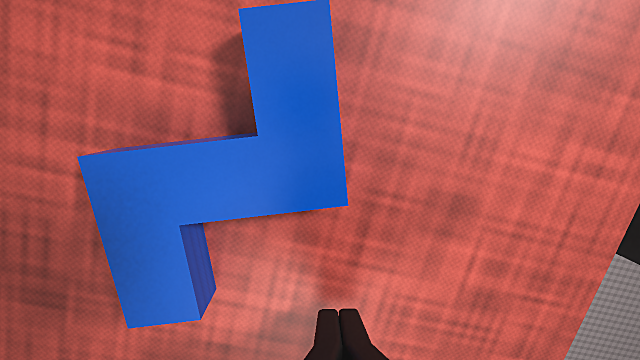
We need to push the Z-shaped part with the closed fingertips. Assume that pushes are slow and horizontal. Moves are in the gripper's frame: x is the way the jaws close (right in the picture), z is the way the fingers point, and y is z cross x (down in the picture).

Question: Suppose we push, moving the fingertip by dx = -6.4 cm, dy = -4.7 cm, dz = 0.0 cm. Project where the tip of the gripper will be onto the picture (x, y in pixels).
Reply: (147, 211)

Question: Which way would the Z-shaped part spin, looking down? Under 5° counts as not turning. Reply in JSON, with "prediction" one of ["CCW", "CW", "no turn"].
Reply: {"prediction": "CW"}
